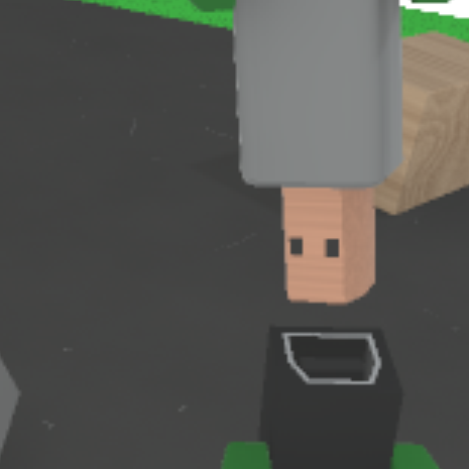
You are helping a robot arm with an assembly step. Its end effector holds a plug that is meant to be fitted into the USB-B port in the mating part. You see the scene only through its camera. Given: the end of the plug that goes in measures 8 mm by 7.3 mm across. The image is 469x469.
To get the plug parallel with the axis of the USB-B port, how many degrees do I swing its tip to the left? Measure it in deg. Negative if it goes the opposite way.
8.6

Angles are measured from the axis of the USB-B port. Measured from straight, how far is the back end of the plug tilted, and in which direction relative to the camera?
11.2°, away from the camera

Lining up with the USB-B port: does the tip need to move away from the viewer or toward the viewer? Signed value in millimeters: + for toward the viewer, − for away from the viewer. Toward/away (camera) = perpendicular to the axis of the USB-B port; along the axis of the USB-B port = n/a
0.2

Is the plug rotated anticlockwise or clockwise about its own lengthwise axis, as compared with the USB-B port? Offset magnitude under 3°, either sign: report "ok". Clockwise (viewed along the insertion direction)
Clockwise

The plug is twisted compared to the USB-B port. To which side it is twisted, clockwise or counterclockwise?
Clockwise

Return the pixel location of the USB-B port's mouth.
(333, 358)

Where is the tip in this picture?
(327, 291)

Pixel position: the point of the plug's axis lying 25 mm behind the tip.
(318, 38)

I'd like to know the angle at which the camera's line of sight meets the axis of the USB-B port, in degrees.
55.8°

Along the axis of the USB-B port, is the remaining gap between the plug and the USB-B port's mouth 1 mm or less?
No

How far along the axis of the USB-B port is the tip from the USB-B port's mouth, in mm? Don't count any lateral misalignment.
7.7 mm

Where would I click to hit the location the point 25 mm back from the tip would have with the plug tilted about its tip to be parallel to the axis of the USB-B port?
(357, 50)

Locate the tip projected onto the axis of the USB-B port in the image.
(341, 294)

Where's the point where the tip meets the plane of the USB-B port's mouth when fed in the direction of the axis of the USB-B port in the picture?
(318, 354)
